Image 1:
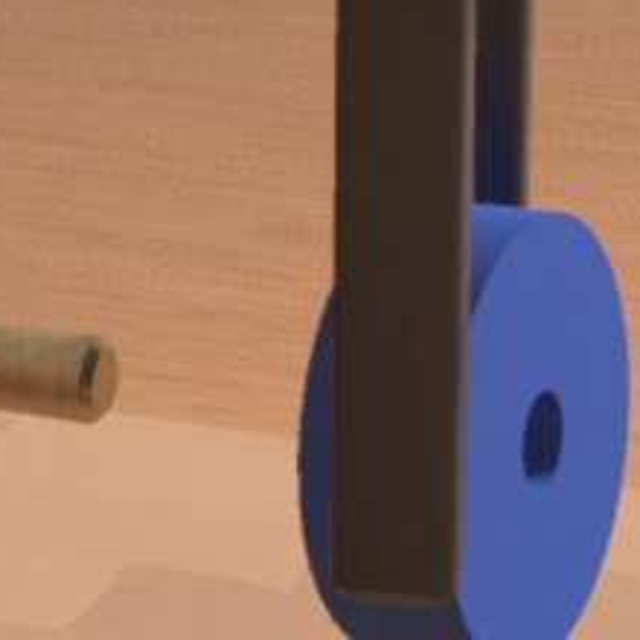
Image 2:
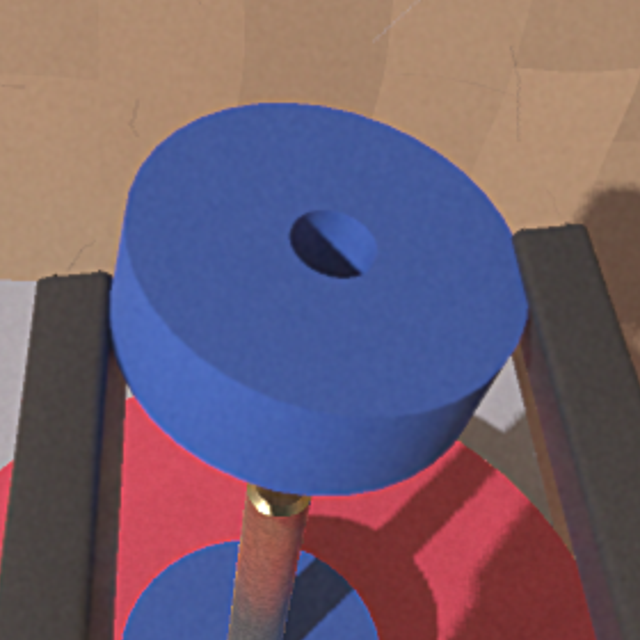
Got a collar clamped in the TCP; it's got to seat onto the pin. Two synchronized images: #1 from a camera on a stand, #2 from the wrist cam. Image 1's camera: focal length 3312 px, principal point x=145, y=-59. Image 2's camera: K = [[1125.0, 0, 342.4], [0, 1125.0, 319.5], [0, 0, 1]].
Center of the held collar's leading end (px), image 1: x=399, y=422
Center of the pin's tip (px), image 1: x=105, y=381
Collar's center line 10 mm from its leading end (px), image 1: x=498, y=434
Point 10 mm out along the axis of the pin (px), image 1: x=202, y=395
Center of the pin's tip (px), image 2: x=280, y=484
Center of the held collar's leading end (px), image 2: x=300, y=331
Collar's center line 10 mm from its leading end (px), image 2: x=323, y=271
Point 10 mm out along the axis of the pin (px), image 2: x=288, y=437
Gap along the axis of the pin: 29.4 mm
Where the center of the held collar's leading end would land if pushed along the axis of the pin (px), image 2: x=275, y=484
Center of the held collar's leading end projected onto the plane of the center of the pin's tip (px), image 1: x=108, y=379
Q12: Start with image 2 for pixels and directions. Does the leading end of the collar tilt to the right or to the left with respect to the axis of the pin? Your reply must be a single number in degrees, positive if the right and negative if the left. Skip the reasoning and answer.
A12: -8
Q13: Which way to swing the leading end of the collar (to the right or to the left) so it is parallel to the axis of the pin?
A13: Right
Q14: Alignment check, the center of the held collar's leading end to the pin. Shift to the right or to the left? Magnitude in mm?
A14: 0.6 mm right
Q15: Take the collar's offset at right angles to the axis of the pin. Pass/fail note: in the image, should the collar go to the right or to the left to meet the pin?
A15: To the right
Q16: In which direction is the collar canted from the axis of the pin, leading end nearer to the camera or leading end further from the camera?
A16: Further
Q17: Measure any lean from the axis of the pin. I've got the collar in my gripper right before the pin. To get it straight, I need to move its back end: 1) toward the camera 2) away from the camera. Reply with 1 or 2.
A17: 2
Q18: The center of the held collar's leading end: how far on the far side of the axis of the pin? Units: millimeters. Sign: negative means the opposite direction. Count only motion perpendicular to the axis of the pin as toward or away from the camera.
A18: -0.1
